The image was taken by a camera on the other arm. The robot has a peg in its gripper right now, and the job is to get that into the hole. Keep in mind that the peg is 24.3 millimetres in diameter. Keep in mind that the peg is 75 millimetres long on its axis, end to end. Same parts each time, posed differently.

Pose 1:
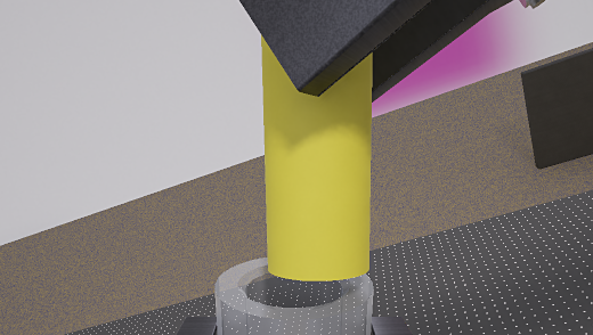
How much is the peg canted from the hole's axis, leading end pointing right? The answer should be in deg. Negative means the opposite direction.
1

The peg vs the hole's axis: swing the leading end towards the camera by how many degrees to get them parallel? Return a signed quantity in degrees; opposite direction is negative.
-8

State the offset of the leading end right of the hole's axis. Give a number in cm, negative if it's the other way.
0.59
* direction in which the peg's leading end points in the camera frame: [0.02, 0.98, 0.21]

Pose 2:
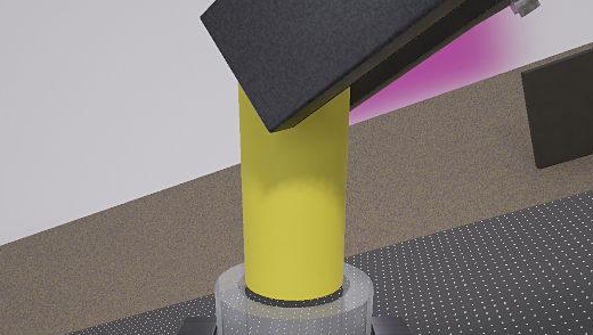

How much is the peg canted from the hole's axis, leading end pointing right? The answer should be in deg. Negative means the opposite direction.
0

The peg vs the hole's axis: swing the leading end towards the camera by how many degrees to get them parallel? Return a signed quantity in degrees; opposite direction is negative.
0

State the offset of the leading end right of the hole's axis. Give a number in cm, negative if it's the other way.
0.00
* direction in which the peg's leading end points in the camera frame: [0.00, 0.94, 0.35]

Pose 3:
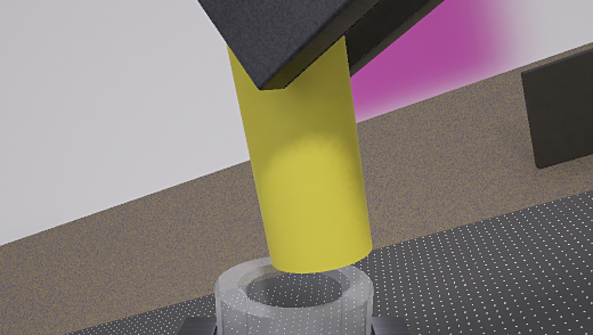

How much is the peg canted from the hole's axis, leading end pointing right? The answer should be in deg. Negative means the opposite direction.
10

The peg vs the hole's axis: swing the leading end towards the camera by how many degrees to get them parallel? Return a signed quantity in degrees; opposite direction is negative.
-1

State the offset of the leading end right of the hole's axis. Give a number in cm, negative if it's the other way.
0.66
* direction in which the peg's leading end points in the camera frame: [0.18, 0.93, 0.33]

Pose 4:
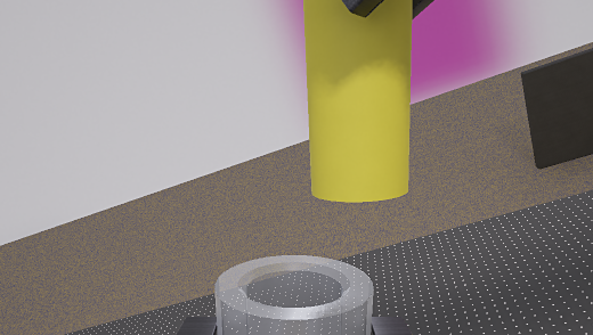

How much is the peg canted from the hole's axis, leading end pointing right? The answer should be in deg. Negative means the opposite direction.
3

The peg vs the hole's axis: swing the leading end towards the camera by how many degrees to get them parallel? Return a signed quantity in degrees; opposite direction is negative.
-1

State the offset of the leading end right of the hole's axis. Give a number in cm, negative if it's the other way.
1.59
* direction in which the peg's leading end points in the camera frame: [0.06, 0.94, 0.33]

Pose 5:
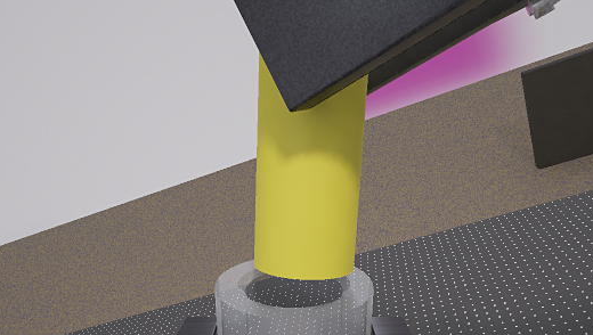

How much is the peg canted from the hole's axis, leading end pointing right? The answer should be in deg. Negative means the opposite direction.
-2

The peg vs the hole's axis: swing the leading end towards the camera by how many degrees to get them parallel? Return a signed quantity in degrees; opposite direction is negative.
-6

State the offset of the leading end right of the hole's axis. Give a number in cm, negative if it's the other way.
0.24
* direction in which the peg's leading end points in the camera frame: [-0.04, 0.97, 0.24]
